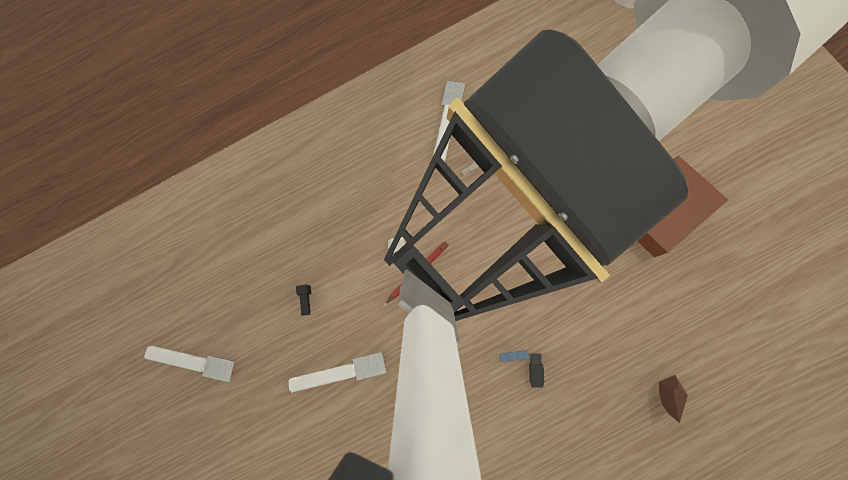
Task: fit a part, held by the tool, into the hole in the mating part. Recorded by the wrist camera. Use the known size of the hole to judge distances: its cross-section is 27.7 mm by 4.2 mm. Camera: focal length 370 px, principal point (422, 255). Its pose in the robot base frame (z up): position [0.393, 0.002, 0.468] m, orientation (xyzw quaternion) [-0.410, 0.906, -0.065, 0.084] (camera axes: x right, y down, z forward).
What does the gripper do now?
Swing the part's tail end 4.8 deg right and 13.6 deg up in the image, pivoting on its tip. Turn it 9.3 deg clockwise, as seen from its tail end. Shift the part 2 mm right. Then guide it straight in.
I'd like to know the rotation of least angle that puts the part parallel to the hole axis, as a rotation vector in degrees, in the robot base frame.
[12, 7, 4]
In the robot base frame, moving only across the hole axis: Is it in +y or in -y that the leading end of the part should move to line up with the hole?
-y
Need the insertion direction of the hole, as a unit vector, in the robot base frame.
[0.28, 0.00, -0.96]
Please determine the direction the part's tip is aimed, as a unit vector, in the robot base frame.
[0.39, -0.22, -0.90]
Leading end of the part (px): (427, 287)
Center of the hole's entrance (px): (429, 283)
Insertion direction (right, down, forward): [-0.09, -0.03, 1.00]
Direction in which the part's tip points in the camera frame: [0.00, -0.26, 0.97]
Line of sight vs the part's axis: 20.0 deg
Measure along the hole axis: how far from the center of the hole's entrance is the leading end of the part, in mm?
Hard to tell from nearly end-on: probably 4 to 23 mm. A look from the side would settle it.
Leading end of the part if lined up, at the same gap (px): (432, 285)
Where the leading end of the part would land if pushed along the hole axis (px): (425, 284)
